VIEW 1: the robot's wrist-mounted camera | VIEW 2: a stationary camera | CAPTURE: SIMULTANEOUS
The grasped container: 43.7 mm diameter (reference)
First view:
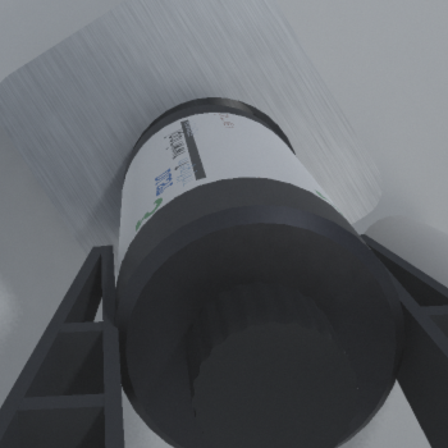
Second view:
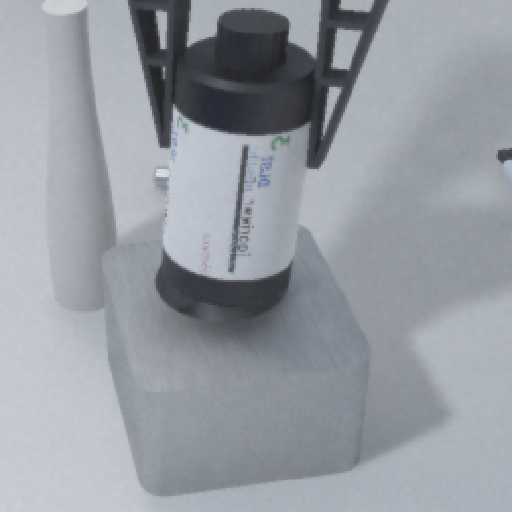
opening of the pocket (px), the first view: [212, 185]
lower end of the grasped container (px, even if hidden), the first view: [208, 187]
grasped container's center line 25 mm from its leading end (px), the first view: [219, 221]
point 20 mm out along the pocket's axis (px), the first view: [226, 201]
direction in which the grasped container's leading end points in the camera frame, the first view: [0.03, -0.20, 0.98]
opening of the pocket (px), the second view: [221, 280]
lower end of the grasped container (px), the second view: [225, 274]
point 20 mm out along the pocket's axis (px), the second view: [221, 232]
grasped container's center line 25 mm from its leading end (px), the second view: [232, 211]
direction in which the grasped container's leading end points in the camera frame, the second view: [0.00, 0.84, 0.54]
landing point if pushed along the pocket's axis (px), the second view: [225, 280]
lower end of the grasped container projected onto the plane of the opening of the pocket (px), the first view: [207, 185]
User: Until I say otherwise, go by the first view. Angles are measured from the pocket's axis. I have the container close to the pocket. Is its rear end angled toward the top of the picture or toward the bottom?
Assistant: Bottom
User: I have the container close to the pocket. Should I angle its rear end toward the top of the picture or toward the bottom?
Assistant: Top
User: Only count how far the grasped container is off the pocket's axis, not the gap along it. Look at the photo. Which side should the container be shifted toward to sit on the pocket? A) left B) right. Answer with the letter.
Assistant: B
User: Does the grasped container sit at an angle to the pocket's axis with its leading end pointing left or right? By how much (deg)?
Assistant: right, 3°
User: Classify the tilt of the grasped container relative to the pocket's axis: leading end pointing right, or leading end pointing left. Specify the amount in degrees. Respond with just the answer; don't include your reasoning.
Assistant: right, 3°
